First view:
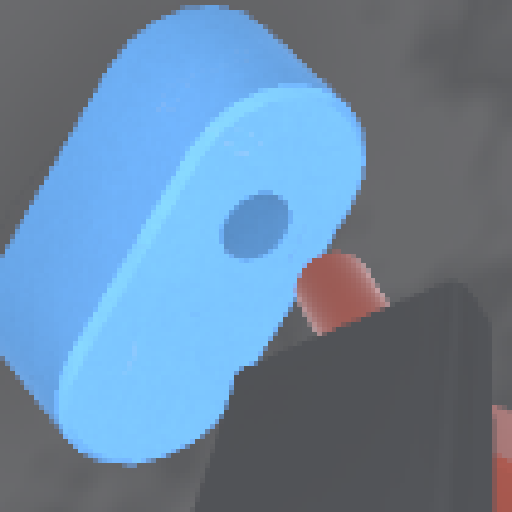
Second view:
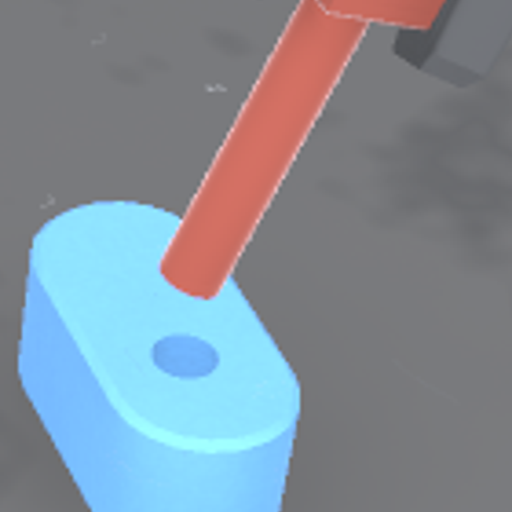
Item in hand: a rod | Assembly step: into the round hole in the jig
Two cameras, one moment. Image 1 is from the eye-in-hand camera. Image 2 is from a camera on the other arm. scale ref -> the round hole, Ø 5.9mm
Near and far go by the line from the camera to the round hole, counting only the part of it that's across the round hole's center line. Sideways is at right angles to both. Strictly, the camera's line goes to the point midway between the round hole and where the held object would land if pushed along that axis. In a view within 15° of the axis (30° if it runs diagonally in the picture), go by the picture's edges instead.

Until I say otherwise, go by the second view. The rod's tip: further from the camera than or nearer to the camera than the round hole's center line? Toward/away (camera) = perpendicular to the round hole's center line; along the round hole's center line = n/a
nearer
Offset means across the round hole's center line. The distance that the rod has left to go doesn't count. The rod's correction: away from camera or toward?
Away from the camera.
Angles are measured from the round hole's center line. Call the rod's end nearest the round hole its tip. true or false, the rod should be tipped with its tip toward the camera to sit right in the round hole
false
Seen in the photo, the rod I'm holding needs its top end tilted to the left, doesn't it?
Yes
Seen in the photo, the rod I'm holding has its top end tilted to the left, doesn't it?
No
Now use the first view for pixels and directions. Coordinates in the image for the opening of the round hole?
x=256, y=226
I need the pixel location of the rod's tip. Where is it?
x=333, y=287
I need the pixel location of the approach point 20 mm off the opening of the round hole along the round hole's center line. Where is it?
x=390, y=367
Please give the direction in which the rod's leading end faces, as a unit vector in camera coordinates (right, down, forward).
[-0.32, -0.47, 0.82]
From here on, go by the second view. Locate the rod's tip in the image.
x=189, y=277
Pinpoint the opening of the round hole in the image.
x=184, y=356
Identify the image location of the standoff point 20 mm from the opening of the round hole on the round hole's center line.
x=215, y=169
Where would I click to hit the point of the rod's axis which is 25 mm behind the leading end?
x=323, y=32
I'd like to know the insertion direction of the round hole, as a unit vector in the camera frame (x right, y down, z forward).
[-0.06, 0.72, 0.69]
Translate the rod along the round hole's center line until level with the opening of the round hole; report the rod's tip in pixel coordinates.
x=175, y=363
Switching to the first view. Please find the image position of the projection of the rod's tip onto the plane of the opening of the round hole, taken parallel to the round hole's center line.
x=271, y=223
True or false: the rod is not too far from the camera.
False
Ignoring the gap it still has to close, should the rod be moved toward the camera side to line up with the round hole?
Yes
